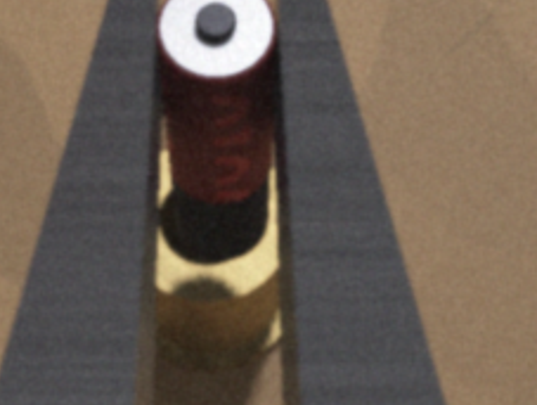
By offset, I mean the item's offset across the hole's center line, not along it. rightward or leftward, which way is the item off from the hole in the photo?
rightward
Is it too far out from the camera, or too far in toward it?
Too far in toward the camera, 5.1 mm.
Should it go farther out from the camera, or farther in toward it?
Farther out from the camera, 5.1 mm.
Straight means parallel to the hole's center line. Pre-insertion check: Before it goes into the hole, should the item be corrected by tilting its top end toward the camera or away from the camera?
Its top end should be tilted 4° toward the camera.
